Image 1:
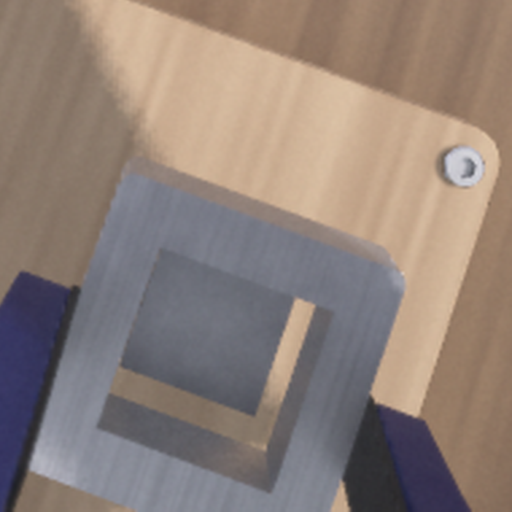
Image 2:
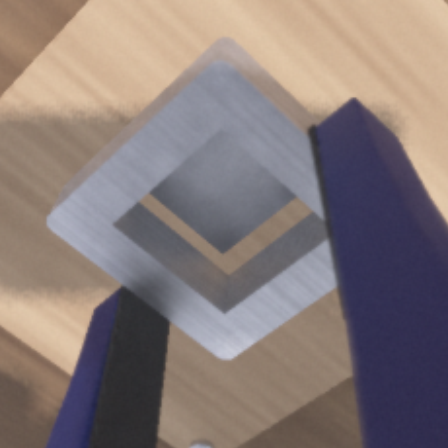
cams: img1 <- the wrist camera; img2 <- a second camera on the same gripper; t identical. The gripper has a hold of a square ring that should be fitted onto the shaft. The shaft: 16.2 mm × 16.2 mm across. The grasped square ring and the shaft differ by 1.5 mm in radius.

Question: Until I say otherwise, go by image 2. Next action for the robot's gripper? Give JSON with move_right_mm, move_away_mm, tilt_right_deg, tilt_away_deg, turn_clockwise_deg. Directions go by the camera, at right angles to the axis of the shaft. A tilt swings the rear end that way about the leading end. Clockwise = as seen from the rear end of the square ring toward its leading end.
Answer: {"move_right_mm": -0.9, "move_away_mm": -0.2, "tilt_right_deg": 0, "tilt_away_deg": 0, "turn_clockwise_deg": 0}
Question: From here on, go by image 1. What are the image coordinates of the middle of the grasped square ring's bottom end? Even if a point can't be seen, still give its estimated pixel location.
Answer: x=213, y=336
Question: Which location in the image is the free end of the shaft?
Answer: x=211, y=321
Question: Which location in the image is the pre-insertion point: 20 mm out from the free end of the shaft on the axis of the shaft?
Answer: x=219, y=415
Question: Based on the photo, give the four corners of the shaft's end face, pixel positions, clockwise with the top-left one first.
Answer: x=169, y=227, x=302, y=277, x=254, y=417, x=119, y=366
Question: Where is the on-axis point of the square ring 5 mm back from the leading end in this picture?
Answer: x=214, y=357
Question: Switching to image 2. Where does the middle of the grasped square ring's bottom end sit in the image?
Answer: x=227, y=193
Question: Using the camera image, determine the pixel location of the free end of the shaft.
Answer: x=221, y=185
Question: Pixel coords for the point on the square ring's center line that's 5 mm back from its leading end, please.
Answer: x=224, y=215
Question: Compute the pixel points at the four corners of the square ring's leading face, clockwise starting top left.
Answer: x=59, y=188, x=225, y=30, x=401, y=198, x=229, y=322
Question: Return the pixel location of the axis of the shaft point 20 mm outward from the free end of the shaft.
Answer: x=206, y=286
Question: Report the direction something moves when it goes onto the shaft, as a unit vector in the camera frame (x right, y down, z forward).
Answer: [0.07, -0.44, 0.90]
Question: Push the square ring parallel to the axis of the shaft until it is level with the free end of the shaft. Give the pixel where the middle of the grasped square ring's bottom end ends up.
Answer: x=228, y=187
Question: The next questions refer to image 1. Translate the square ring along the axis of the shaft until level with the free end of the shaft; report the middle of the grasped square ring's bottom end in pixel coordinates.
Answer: x=212, y=330
